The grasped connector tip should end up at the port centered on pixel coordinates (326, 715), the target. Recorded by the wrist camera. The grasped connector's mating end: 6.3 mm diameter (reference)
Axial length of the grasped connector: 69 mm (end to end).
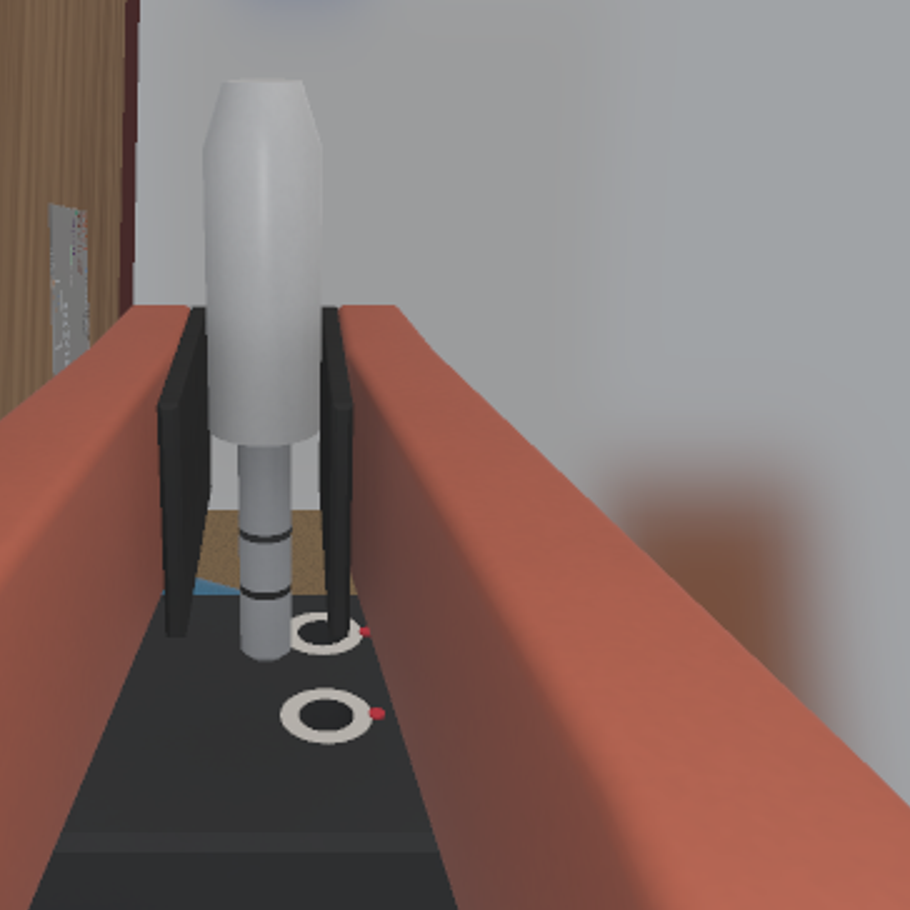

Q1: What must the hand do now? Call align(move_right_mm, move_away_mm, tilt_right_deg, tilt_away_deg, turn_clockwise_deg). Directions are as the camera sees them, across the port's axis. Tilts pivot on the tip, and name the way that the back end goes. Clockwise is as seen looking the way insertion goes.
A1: align(7.5, -2.4, 0, 0, 0)
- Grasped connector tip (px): (266, 652)
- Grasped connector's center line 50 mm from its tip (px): (263, 257)
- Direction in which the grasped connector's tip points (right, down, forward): [0.00, 0.95, 0.31]
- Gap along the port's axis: 7.5 mm
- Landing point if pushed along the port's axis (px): (266, 703)
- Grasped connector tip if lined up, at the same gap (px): (326, 662)
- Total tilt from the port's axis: 0 degrees
